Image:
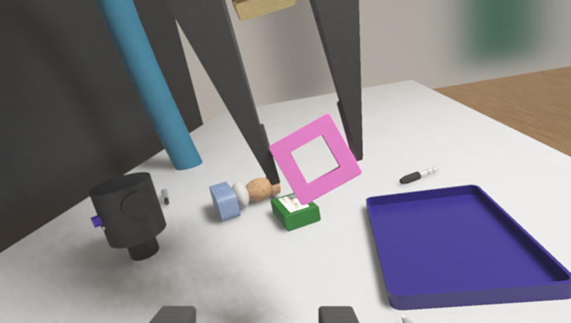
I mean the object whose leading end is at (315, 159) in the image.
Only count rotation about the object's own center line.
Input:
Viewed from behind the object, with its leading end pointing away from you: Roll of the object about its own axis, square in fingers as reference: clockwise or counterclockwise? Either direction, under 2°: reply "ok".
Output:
clockwise
